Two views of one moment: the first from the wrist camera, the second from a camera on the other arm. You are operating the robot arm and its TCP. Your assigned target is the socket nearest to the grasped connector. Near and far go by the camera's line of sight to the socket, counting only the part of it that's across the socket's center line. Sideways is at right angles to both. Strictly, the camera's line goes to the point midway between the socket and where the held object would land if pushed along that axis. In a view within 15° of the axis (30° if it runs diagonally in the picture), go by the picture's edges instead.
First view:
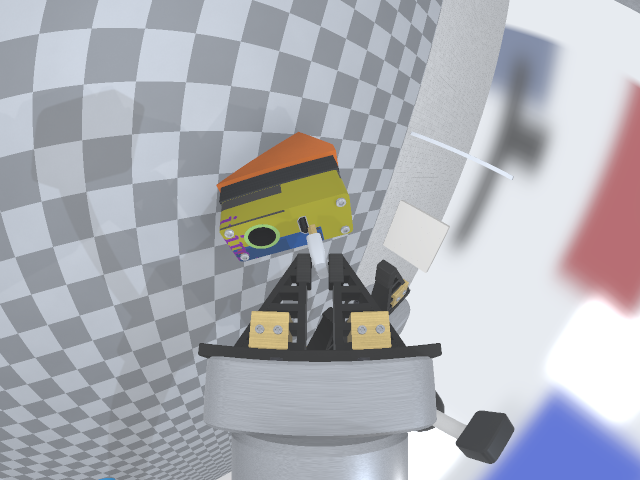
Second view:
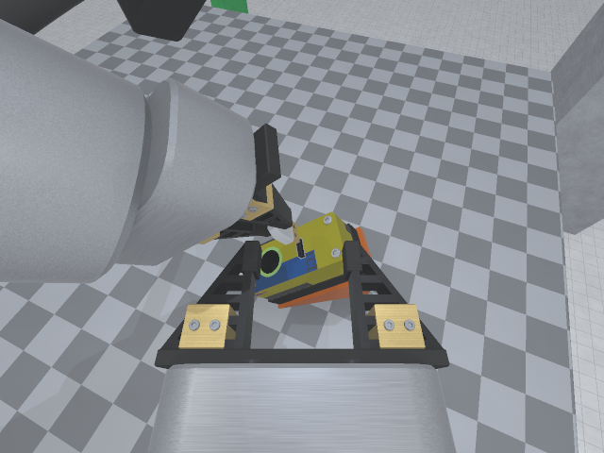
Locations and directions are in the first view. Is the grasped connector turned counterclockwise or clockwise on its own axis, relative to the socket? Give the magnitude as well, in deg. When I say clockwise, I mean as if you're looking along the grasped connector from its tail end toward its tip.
0°

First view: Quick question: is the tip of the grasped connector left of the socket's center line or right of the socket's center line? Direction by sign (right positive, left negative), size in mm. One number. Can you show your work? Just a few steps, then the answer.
Tip at [313, 232], socket at [303, 225]
Gap along the axis ≈ 11.8 mm
Pushed straight in, it lands at [309, 218]
Its miss has a component of 7.5 px right
Scale that way ≈ 1.66 px/mm
Offset = 7.5 / 1.66 = 4.5 mm
Answer: 4.5

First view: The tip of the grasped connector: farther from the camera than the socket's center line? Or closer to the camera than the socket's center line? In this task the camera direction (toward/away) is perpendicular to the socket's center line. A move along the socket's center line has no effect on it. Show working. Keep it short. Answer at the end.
The first view: tip at [313, 232], socket at [303, 225]
The second view: tip at [295, 234], socket at [300, 248]
Let g be the gap along the axis, d the offset away from the first view's camera, and s the offset to the right in the first view
s ≈ 4.5 mm
In the first view it looks 5.1 mm out along the axis: 0.73 g + 0.69 d - 0.01 s = 5.1
In the second view it looks 7.2 mm out along the axis: 0.61 g - 0.54 d - 0.58 s = 7.2
Solving: g = 11.7 mm, d = -4.9 mm
Answer: Closer

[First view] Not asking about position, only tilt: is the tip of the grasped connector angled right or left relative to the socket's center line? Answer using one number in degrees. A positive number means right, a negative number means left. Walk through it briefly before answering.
Tip at [313, 232]
20 mm back along its center line: [319, 261]
If it were straight, that would be at [320, 260]
The difference has a component of 0.4 px left
At about 1.93 px/mm, that's 0.4 / 1.93 = 0.2 mm
Its tail end leans asin(0.2 / 20) = 1° that way, so its tip points right
Answer: 1
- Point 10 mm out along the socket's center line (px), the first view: [306, 237]
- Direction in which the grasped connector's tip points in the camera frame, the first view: [-0.19, -0.75, 0.63]
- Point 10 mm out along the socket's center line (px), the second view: [292, 244]
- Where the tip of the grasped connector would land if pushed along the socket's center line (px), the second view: [304, 240]

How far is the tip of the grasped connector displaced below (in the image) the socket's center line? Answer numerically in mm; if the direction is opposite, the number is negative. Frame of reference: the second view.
-6.7

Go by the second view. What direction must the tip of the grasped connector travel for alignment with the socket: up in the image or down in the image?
Down
